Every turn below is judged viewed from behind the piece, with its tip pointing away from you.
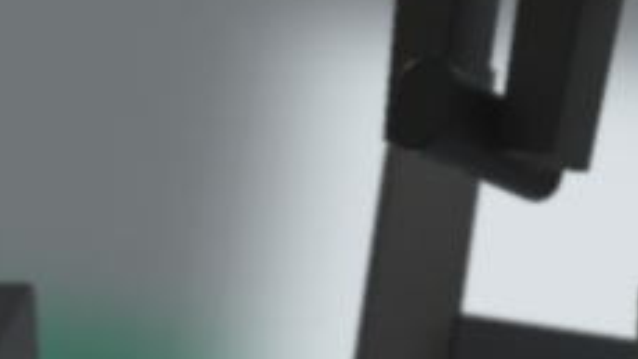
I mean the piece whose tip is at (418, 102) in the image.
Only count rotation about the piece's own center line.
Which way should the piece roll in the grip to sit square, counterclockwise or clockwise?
clockwise
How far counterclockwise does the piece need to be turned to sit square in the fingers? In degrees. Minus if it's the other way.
-9
